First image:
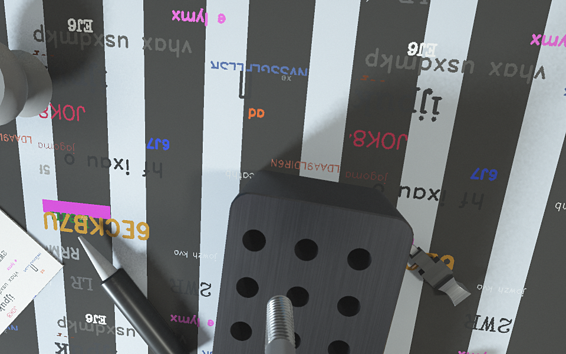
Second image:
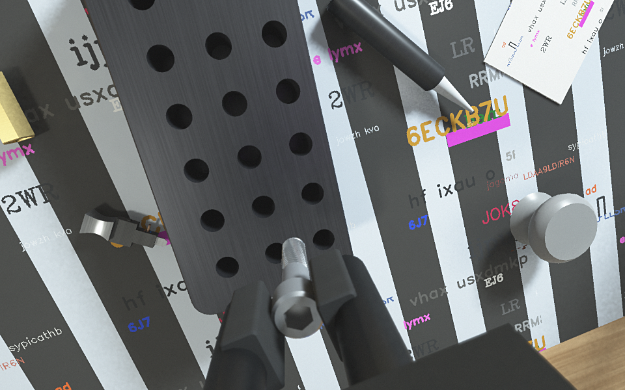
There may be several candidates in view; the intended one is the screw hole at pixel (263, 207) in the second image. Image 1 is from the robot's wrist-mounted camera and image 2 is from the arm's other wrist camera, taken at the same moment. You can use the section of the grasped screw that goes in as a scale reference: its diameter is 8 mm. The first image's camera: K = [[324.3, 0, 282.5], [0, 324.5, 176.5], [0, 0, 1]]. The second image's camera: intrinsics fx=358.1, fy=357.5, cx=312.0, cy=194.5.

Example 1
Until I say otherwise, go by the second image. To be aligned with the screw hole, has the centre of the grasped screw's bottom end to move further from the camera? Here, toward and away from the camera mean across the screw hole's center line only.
no

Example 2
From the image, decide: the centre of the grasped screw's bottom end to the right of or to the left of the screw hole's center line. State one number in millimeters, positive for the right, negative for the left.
6.7

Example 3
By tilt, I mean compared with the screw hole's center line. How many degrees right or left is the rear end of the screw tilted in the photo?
6° left.

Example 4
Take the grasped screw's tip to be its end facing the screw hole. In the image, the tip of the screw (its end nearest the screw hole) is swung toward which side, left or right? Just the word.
right

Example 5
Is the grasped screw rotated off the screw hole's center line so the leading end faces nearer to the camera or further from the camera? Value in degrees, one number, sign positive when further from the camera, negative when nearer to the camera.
-1
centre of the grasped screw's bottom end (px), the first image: (279, 305)
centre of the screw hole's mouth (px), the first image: (297, 296)
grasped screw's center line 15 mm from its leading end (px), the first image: (280, 339)
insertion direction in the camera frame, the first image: [0.08, -0.21, 0.97]
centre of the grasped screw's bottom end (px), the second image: (293, 248)
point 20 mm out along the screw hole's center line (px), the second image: (265, 221)
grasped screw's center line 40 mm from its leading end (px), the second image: (298, 316)
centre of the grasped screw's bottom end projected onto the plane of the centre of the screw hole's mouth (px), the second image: (286, 227)
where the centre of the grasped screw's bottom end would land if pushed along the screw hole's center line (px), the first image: (285, 269)
